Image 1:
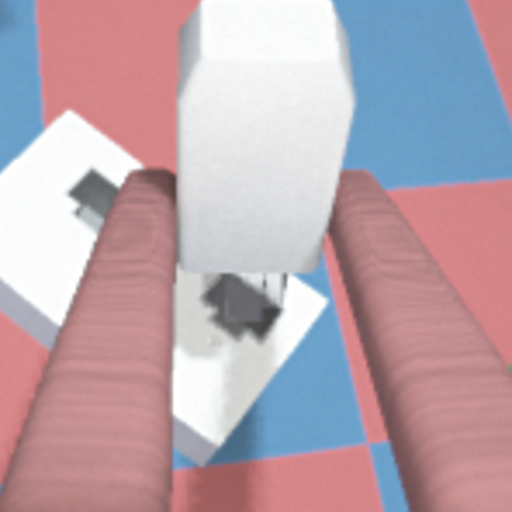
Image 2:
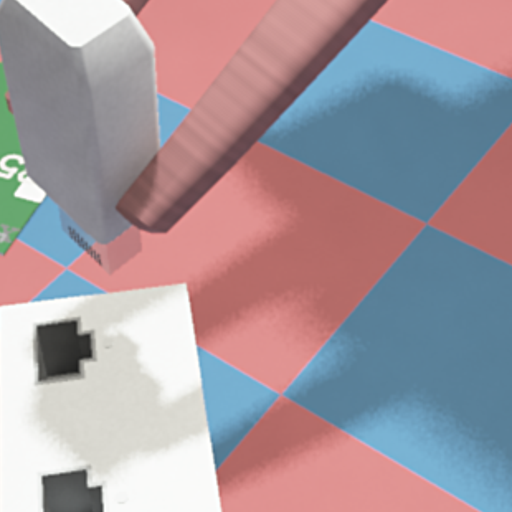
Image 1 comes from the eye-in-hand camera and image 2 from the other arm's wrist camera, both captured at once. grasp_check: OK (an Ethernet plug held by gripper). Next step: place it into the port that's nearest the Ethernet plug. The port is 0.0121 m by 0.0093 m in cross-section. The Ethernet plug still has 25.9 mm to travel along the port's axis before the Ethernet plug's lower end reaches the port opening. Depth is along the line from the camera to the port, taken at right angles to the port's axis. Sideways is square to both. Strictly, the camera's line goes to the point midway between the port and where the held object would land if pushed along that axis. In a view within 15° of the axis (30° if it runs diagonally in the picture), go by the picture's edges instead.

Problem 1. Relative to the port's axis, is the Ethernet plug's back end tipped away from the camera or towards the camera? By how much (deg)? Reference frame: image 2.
11 degrees towards
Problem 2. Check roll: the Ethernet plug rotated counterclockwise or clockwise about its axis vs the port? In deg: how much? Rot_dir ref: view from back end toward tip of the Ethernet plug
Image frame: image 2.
36 degrees counterclockwise
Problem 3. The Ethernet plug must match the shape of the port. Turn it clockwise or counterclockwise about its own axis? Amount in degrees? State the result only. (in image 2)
36 degrees clockwise
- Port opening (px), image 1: (243, 304)
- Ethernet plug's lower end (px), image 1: (241, 288)
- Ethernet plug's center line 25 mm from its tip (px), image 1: (251, 192)
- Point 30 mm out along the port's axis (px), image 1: (286, 230)
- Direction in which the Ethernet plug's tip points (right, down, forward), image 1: [-0.06, 0.70, 0.71]
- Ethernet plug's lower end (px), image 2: (102, 241)
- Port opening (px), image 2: (58, 350)
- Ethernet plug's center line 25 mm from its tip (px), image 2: (89, 146)
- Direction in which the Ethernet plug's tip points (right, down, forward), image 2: [-0.04, 0.59, 0.80]
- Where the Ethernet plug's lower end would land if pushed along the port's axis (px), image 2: (116, 343)
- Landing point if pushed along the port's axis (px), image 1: (209, 346)
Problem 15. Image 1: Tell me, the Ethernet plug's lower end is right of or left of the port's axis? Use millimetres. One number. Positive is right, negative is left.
-1.5
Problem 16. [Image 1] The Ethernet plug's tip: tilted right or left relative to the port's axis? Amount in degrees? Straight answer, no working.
11 degrees right
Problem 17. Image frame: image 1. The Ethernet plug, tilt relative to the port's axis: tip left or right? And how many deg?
11 degrees right
